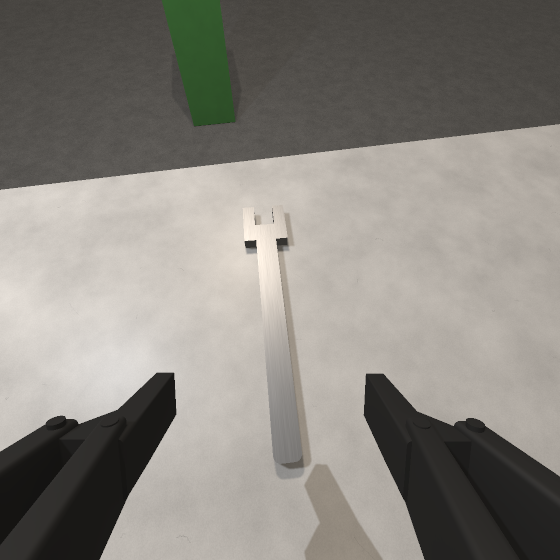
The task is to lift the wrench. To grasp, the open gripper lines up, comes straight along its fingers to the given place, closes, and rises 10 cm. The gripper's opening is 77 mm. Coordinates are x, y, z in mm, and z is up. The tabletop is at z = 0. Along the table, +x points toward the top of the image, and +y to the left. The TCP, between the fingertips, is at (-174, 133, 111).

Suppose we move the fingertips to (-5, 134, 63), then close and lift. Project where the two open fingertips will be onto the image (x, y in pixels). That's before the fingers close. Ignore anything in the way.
(228, 191) and (320, 192)

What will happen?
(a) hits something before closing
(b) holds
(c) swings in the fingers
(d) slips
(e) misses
e

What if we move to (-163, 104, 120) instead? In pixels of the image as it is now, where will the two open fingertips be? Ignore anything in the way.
(248, 360) and (440, 361)

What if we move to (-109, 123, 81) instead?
(227, 290) and (354, 291)

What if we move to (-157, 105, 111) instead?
(246, 353) and (422, 353)

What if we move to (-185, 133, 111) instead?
(170, 424) and (369, 425)

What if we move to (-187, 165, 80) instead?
(124, 436) and (286, 437)

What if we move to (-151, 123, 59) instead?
(224, 370) and (354, 370)

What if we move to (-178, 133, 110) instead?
(174, 403) and (365, 404)

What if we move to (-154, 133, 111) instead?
(183, 347) and (358, 348)
